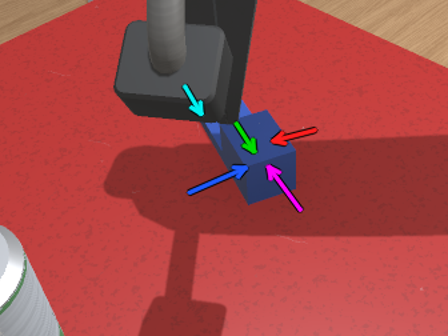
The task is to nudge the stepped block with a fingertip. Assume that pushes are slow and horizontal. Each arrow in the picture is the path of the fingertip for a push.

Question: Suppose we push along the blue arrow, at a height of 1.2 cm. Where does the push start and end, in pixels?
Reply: From [189, 192] to [245, 168]

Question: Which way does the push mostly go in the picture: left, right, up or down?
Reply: right

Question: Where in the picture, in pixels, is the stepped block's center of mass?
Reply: [249, 147]

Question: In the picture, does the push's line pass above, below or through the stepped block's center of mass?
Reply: Below it

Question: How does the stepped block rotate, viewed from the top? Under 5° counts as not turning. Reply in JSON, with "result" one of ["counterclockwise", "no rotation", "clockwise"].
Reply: {"result": "counterclockwise"}
